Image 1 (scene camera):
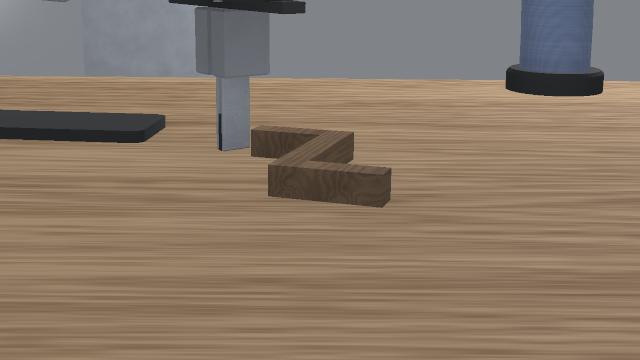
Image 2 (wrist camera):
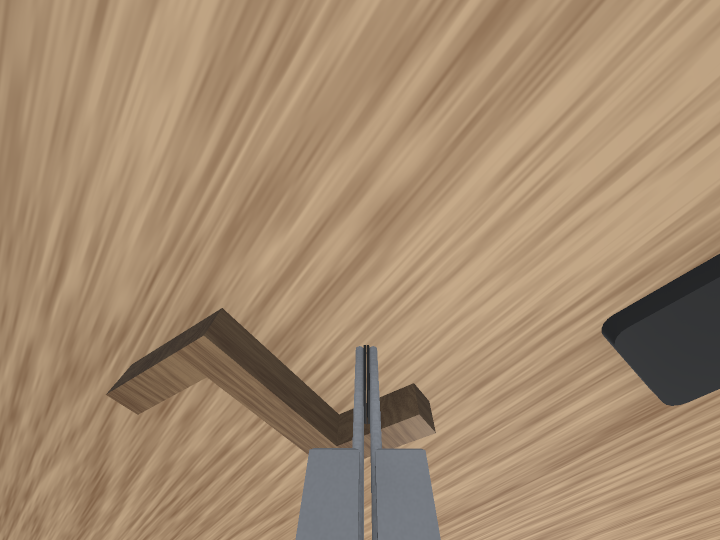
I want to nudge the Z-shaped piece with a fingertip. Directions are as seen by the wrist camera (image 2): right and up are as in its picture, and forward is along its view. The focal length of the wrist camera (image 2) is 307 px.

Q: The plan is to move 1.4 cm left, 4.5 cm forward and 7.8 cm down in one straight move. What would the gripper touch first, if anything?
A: The Z-shaped piece

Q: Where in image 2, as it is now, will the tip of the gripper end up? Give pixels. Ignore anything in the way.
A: [339, 476]

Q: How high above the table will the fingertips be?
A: 1.3 cm
